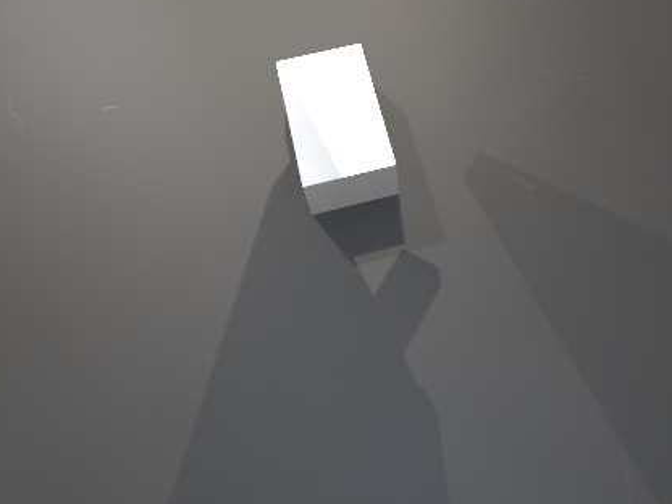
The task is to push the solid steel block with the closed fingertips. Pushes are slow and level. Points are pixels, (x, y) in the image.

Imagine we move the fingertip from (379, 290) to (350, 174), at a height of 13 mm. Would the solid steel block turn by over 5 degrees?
No
